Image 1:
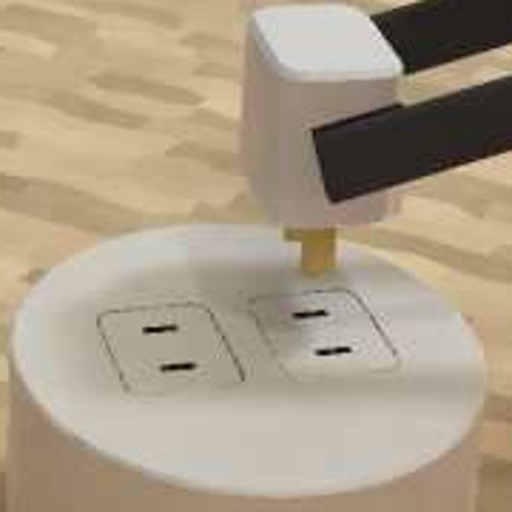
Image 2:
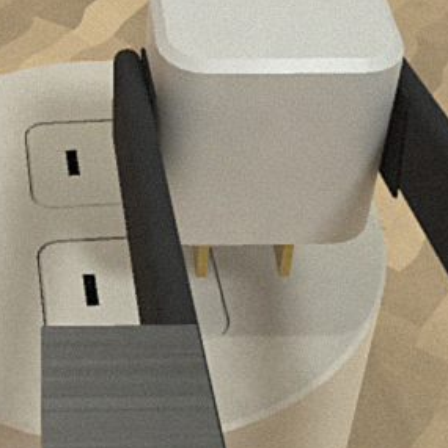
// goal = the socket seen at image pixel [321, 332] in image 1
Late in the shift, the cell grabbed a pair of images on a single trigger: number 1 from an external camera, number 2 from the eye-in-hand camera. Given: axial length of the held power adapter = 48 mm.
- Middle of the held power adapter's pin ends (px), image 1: [307, 257]
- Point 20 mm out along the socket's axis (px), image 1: [328, 241]
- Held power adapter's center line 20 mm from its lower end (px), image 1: [313, 167]
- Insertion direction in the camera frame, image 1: [-0.01, 0.94, 0.34]
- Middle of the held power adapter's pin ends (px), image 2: [239, 263]
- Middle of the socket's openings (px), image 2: [130, 287]
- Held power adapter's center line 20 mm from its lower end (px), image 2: [252, 166]
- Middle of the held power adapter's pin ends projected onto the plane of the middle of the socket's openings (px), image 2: [235, 292]
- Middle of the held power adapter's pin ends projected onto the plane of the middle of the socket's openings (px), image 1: [305, 286]
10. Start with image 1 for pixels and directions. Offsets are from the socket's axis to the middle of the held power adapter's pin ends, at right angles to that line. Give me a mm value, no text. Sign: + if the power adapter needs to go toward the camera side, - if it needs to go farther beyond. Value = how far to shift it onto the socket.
16
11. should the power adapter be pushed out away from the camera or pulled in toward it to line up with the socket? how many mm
pulled in toward the camera, 16 mm
